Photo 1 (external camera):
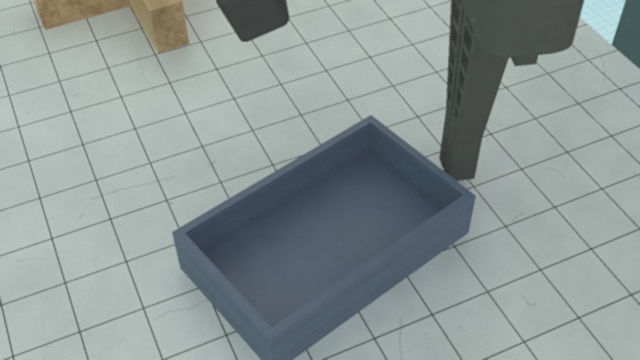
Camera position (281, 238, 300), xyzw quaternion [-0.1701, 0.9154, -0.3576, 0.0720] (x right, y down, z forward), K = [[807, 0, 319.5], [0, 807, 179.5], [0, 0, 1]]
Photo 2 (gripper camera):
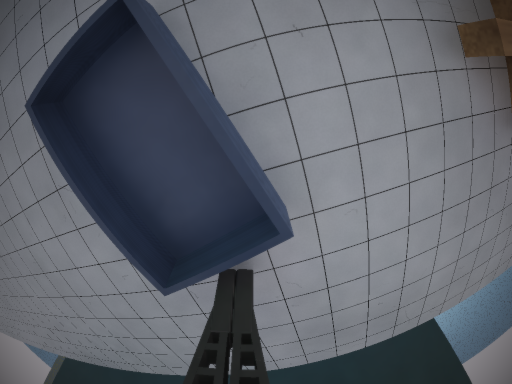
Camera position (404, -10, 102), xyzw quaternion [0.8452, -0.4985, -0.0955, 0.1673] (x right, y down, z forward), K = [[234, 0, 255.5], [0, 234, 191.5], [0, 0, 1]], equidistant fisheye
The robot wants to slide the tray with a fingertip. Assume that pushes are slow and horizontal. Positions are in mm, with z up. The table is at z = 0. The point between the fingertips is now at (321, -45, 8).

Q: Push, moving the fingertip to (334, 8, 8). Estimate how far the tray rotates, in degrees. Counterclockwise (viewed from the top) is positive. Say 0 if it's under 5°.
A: -19
